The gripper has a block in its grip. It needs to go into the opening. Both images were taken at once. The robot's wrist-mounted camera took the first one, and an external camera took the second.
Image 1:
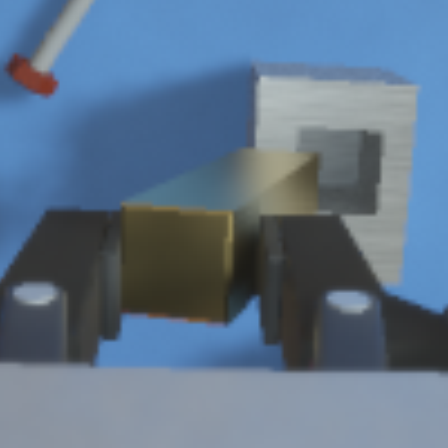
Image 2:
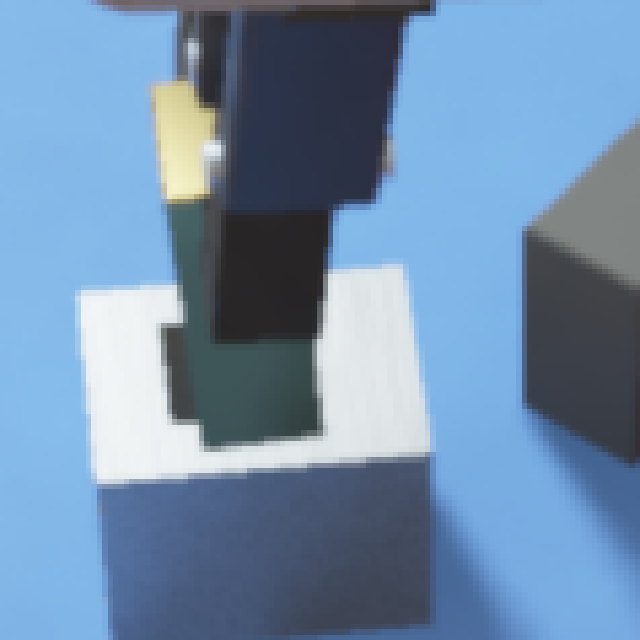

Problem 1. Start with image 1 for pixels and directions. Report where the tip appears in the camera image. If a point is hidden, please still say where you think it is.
[279, 189]
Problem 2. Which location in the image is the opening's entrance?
[338, 172]
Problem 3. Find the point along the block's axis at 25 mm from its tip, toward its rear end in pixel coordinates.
[248, 211]
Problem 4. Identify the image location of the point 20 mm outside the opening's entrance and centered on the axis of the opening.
[352, 194]
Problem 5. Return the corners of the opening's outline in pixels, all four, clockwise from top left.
[297, 127], [383, 131], [376, 216], [292, 212]
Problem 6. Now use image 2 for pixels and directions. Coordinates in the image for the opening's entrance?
[232, 368]
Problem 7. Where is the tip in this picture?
[256, 390]
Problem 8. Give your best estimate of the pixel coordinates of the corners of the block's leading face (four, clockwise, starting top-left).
[191, 346], [306, 331], [321, 435], [205, 450]
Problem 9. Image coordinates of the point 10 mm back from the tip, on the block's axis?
[251, 355]
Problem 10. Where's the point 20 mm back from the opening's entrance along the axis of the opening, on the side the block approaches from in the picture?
[226, 258]
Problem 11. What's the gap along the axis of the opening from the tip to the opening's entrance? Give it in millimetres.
9.2 mm
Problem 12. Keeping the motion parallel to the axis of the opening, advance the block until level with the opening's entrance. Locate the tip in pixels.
[258, 440]
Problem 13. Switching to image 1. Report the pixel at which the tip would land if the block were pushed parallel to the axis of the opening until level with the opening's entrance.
[275, 179]
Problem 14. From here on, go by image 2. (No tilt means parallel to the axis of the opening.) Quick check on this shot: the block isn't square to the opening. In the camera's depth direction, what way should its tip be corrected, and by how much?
Toward the camera, 17°
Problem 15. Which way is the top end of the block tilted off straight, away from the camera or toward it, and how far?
Toward the camera, 17 degrees
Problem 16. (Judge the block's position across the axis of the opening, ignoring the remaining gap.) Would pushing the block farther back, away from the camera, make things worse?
No
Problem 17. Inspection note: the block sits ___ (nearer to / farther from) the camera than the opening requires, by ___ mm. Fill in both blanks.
Nearer to, 12.2 mm
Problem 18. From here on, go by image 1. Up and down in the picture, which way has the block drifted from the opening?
Down
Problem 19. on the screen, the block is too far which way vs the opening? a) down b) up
a
